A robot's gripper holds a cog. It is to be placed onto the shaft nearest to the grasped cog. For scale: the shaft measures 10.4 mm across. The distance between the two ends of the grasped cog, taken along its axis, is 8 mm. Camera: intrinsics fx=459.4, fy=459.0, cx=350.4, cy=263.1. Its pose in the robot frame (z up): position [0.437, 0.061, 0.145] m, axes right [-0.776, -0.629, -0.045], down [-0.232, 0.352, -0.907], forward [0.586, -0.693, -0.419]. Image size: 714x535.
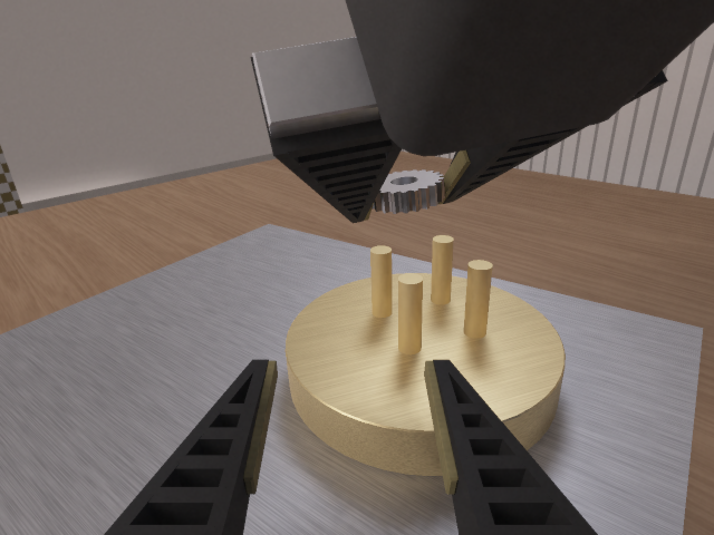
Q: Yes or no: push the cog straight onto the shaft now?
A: No. Swing the cog's upper end 5° right, pivoting on its lower end. Shift the cog 1.9 mm right and 2.1 mm toward the camera. Then push it straight on.

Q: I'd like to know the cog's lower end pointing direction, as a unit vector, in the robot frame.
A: [-0.07, -0.07, -1.00]

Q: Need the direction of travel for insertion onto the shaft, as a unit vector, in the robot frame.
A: [0.00, 0.00, -1.00]

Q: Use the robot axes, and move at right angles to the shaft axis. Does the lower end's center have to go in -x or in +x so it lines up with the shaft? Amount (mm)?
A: 2.7 mm -x

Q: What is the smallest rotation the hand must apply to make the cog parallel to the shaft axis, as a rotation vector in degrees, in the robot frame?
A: [4, -4, 0]

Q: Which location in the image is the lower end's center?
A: (406, 200)

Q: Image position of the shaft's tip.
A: (410, 278)

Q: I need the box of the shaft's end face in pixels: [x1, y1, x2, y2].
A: [398, 273, 422, 284]

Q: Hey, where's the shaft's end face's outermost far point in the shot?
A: (410, 273)

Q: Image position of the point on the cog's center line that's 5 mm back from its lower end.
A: (405, 187)

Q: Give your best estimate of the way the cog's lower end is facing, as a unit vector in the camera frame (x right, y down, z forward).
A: [0.14, 0.89, 0.43]

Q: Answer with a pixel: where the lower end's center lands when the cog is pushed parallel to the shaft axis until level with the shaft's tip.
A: (405, 276)
